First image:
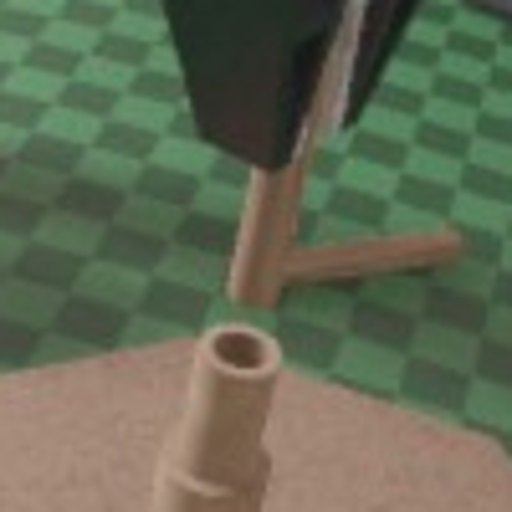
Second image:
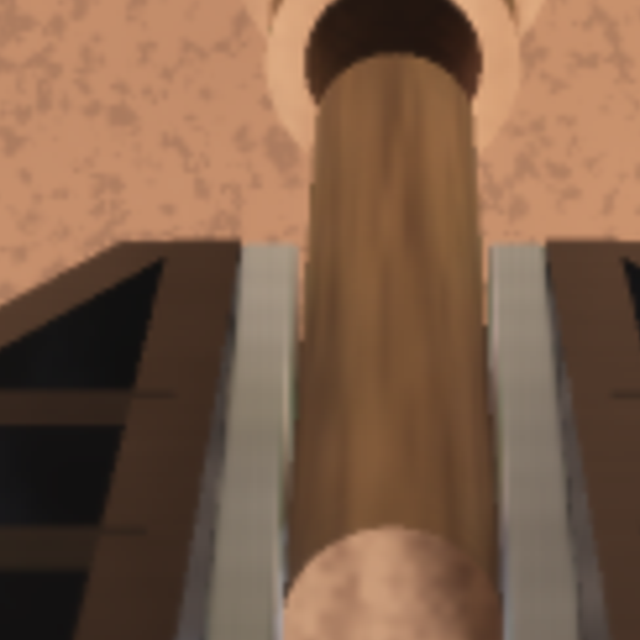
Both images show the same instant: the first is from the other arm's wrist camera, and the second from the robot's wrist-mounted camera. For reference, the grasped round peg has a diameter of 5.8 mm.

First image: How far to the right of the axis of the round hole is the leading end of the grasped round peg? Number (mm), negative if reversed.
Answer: 0.0
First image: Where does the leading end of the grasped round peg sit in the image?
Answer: (252, 294)
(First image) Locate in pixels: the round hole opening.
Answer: (240, 350)
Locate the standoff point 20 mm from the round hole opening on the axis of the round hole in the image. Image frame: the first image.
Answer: (271, 207)
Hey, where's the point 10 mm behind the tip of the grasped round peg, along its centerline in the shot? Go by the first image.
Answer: (269, 222)
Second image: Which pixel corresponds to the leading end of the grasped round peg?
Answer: (394, 131)
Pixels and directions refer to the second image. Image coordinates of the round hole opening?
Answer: (393, 63)
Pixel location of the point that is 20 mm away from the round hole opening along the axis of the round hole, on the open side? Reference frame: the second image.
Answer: (393, 244)
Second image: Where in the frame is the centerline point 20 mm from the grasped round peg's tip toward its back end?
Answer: (394, 330)
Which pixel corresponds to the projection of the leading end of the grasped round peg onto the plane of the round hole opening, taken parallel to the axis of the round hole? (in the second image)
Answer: (394, 63)
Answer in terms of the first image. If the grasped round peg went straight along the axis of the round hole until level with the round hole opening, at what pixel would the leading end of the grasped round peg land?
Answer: (240, 350)
